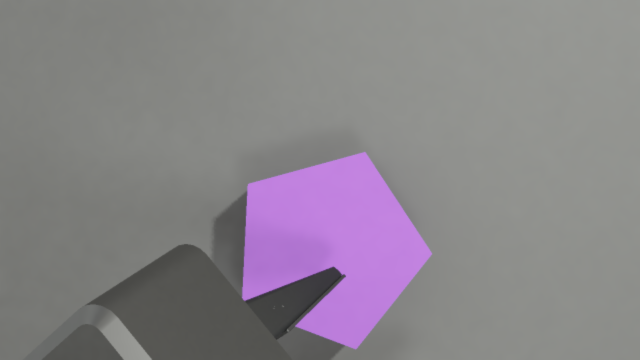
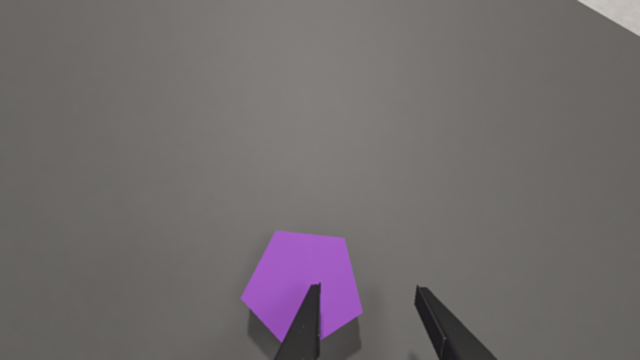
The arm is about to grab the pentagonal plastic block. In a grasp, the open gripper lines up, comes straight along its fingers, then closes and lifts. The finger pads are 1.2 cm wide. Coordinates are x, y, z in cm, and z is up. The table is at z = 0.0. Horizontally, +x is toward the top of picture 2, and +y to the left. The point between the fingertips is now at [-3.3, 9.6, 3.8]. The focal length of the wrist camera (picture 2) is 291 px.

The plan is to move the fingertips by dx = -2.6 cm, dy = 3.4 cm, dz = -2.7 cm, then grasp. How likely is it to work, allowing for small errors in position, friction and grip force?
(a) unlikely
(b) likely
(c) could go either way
a

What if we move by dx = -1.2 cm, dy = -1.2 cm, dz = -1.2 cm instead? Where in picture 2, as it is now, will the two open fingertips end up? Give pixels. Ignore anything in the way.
[342, 317] and [433, 319]

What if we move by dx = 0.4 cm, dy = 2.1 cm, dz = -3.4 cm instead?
[286, 288] and [363, 290]

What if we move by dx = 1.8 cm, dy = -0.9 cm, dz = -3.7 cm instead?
[333, 266] and [407, 268]

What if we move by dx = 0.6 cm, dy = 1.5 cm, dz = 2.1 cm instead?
[289, 274] and [395, 277]
